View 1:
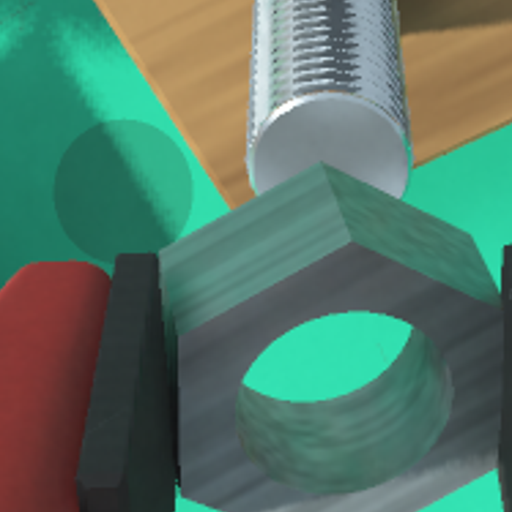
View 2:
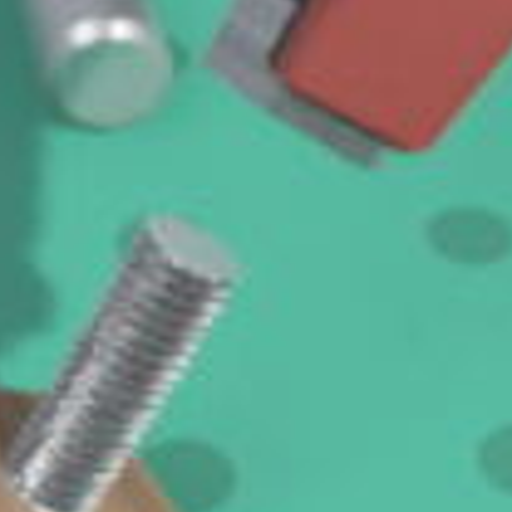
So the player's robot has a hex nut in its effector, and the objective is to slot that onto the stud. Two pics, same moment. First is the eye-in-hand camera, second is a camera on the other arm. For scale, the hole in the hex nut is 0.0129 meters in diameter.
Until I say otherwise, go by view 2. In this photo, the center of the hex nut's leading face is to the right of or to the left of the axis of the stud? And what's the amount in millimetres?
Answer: Right, 1.8 mm
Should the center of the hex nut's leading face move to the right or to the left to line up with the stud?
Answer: Left
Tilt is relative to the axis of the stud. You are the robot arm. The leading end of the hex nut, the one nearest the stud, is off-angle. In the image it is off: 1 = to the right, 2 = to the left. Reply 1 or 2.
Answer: 1
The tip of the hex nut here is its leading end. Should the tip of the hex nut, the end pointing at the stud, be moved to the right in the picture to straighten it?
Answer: No
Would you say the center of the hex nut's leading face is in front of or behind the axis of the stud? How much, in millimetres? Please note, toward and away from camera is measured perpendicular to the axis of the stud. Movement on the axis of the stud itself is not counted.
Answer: In front, 0.8 mm
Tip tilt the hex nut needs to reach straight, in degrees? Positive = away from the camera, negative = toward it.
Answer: +9°
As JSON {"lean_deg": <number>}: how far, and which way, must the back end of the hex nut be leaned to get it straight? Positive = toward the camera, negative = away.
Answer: {"lean_deg": 9}
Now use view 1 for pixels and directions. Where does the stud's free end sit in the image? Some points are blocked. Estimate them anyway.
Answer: (331, 169)
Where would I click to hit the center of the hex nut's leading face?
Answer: (315, 316)
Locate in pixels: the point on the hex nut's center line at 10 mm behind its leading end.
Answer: (344, 404)
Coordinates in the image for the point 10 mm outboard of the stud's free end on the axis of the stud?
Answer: (333, 237)
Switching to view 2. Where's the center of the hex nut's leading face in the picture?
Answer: (293, 119)
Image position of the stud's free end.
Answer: (196, 245)
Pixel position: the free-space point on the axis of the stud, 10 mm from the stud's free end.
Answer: (242, 169)
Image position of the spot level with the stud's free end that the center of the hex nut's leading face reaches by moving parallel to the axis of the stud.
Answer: (209, 256)
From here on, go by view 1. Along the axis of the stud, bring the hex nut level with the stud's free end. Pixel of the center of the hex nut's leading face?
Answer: (313, 187)
